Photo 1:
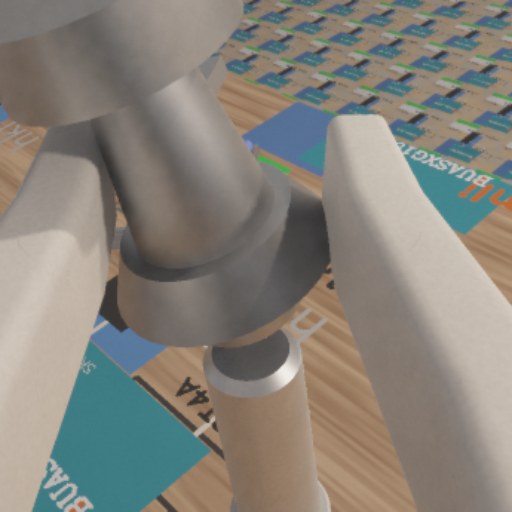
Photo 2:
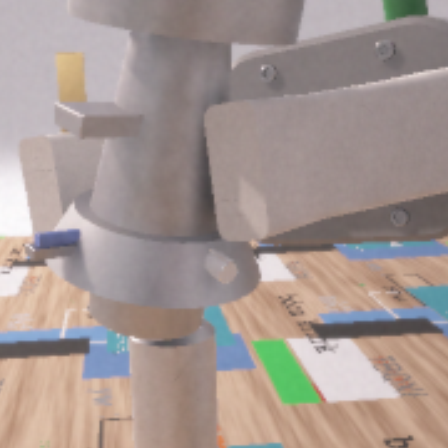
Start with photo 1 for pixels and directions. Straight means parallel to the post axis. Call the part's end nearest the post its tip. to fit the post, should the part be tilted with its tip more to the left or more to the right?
left
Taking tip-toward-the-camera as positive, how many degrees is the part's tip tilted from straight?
2 degrees
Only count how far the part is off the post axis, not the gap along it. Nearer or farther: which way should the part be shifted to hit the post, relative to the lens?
Nearer
